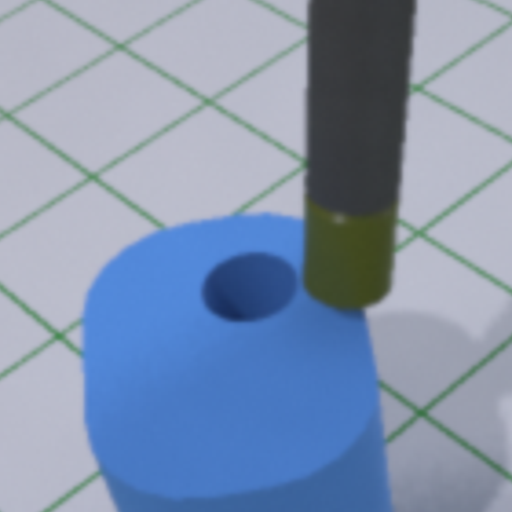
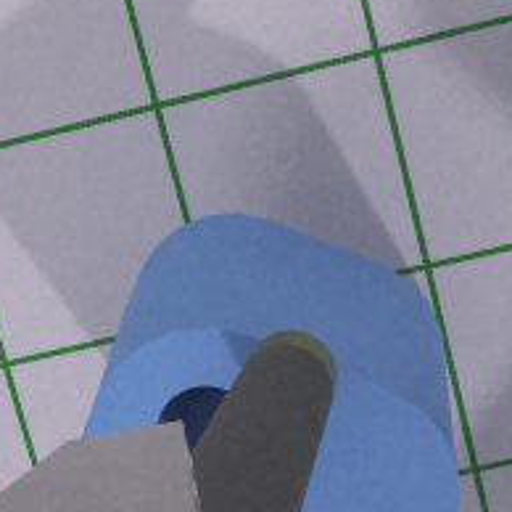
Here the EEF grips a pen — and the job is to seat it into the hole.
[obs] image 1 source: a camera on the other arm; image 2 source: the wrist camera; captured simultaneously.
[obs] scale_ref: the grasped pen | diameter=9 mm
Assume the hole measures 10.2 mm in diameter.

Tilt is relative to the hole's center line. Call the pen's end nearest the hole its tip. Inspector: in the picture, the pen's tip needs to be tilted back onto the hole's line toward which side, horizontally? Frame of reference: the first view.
Right

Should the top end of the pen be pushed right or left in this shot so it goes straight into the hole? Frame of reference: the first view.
Left.

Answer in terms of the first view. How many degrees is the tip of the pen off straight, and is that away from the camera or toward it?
6°, toward the camera

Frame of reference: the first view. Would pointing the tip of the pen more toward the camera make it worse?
Yes

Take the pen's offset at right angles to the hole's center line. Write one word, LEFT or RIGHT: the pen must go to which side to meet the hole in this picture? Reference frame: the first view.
LEFT

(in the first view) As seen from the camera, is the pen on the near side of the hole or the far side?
near
